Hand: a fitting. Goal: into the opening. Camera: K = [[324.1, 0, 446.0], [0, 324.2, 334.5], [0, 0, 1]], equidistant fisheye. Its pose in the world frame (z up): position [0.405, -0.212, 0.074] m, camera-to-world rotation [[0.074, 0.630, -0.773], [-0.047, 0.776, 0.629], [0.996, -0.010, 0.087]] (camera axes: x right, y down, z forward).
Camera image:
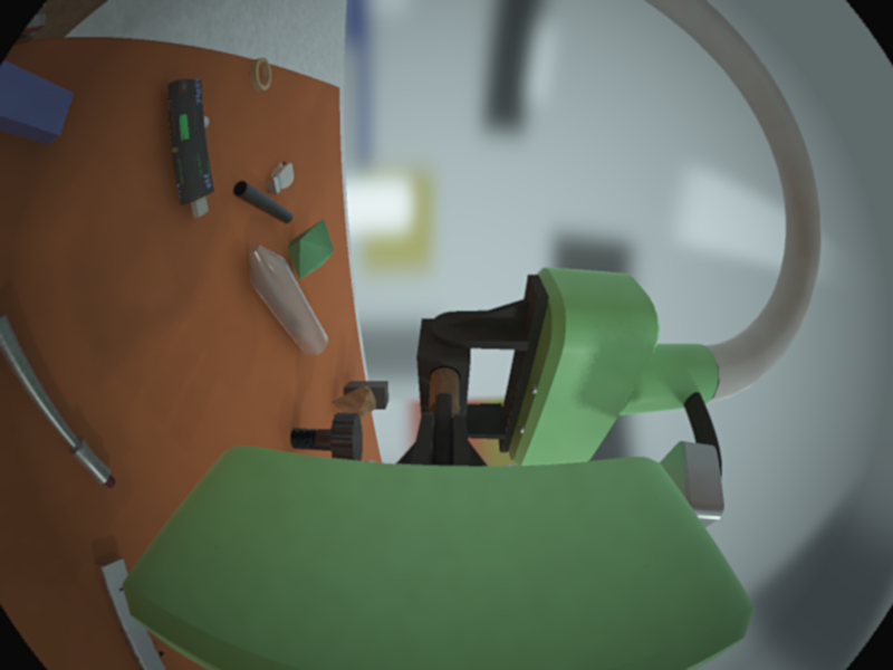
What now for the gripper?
It's lined up and straight, so guide it straight in.

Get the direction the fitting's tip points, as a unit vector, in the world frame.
[-1.00, 0.00, 0.09]

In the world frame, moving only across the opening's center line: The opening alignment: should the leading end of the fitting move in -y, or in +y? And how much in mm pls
0 mm

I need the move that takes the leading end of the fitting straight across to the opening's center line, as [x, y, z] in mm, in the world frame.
[0.0, 0.0, 0.0]
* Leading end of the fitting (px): (444, 377)
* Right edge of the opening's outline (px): (460, 377)
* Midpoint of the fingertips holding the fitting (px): (443, 427)
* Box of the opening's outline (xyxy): [429, 366, 460, 387]
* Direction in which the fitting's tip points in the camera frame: [0.02, -0.63, 0.78]
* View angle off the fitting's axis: 46°
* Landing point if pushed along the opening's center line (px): (444, 376)
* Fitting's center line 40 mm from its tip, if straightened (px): (442, 453)
